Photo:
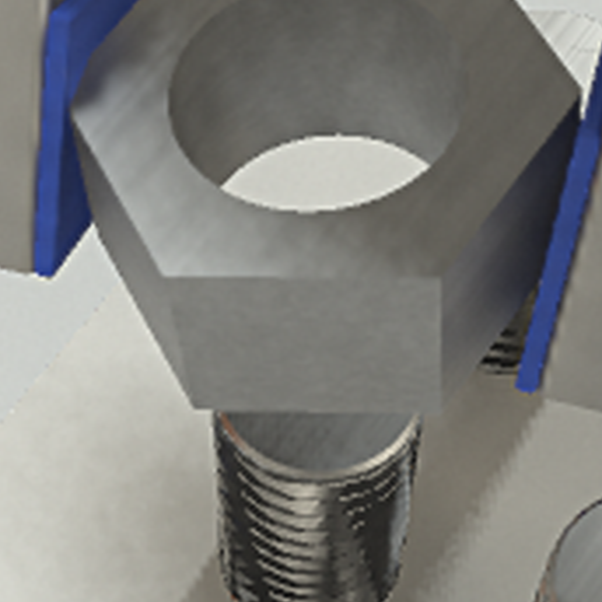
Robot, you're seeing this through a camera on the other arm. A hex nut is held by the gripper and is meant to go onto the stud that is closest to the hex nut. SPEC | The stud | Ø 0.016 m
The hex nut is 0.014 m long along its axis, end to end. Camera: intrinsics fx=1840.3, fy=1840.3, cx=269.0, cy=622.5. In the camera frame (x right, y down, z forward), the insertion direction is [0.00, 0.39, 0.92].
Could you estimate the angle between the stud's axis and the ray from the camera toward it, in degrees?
30°
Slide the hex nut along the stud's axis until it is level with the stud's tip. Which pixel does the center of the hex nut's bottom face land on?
x=322, y=387
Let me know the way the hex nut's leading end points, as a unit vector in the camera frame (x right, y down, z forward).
[0.09, 0.44, 0.90]
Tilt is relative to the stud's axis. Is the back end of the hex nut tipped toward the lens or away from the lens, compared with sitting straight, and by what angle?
Away from the lens, 3°
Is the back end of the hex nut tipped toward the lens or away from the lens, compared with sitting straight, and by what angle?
Away from the lens, 3°
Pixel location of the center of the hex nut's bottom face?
x=330, y=241
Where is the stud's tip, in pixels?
x=319, y=381
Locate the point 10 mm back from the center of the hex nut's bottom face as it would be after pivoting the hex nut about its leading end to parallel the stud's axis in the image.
x=336, y=141
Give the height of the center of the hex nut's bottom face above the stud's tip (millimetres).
18.2 mm
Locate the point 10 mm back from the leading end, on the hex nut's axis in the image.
x=320, y=133
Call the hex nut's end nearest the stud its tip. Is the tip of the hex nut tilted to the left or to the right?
The tip is tilted to the right.
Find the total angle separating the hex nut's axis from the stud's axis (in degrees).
6°
